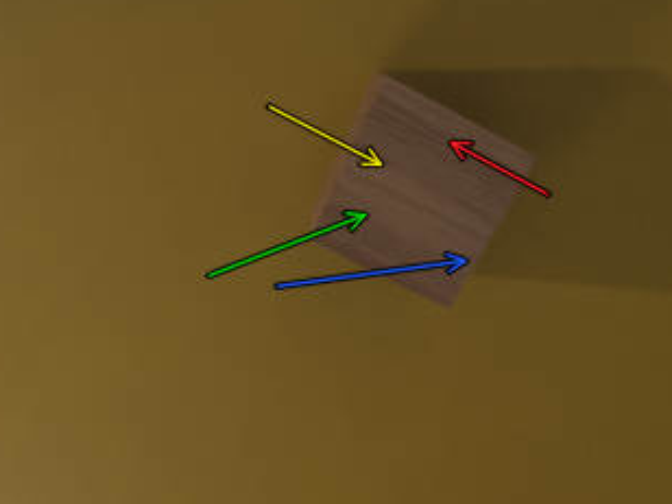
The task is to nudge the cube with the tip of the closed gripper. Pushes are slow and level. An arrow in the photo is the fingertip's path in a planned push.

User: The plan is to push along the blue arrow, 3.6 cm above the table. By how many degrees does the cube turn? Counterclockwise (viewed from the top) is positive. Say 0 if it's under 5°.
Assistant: 29
